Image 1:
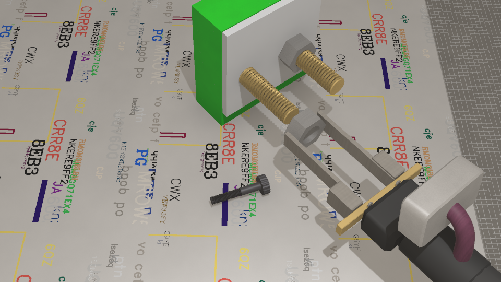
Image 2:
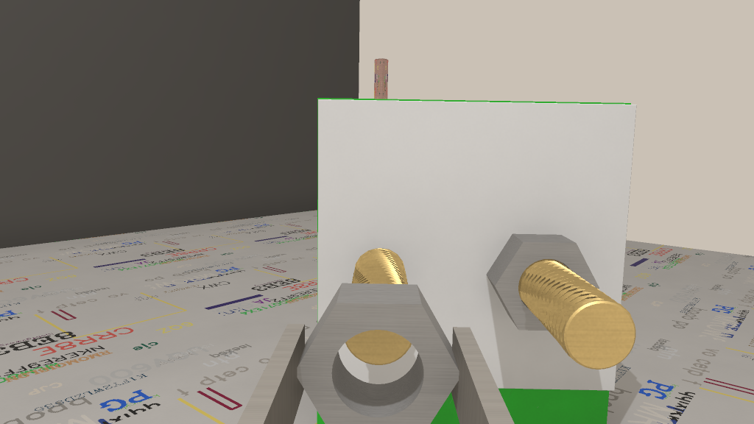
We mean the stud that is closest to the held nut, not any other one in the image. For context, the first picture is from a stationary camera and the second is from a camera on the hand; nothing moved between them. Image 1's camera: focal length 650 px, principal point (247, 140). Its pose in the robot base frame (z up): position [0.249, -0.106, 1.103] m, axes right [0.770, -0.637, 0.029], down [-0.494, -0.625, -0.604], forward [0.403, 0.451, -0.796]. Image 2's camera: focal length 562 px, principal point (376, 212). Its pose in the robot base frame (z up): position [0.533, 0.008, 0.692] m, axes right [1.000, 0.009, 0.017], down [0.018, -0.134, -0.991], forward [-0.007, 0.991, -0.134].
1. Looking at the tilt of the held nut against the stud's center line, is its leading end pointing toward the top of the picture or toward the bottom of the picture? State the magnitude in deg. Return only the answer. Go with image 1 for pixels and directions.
0°

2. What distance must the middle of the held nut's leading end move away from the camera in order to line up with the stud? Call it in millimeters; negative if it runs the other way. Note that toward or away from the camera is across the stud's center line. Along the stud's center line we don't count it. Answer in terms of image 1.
-0.1

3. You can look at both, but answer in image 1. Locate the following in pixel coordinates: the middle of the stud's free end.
(291, 116)

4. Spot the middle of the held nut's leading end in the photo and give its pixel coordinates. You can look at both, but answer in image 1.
(298, 123)

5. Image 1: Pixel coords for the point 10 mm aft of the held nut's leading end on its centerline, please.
(306, 130)

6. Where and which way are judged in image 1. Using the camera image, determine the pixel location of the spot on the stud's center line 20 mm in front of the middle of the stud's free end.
(306, 130)

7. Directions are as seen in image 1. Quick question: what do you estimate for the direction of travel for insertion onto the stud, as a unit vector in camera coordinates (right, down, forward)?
[-0.64, -0.63, 0.45]

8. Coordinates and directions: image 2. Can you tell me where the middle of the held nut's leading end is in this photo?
(378, 345)

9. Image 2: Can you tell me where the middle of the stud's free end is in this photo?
(378, 331)

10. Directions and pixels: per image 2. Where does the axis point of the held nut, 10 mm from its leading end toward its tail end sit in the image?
(378, 361)

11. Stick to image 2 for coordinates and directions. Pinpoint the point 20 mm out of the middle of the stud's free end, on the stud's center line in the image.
(378, 361)

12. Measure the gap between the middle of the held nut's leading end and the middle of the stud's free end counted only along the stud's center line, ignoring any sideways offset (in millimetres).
9.7 mm

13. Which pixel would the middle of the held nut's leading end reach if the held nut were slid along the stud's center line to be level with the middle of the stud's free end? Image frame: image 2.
(378, 332)

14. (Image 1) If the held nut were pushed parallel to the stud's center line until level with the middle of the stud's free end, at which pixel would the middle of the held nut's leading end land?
(291, 116)
